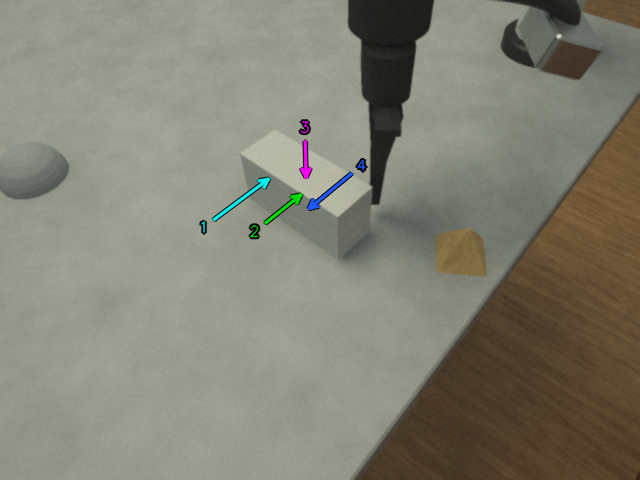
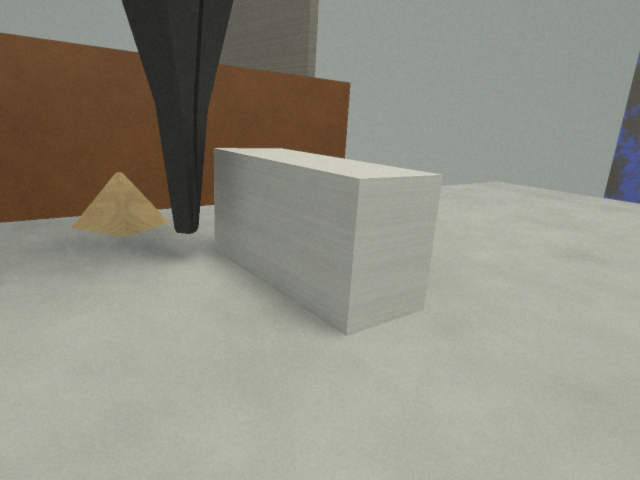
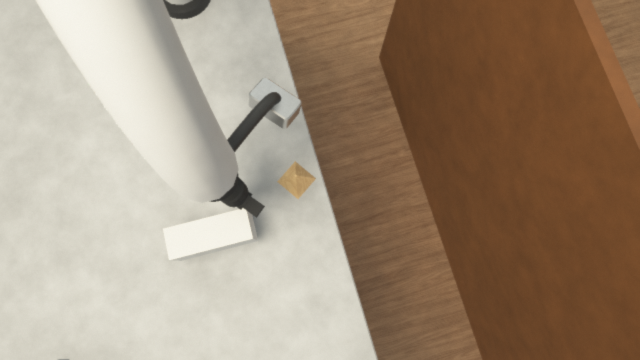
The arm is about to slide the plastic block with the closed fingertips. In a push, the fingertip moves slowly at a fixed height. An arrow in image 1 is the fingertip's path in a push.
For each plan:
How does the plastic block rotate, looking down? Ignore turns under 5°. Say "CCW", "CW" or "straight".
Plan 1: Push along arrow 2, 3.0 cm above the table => straight
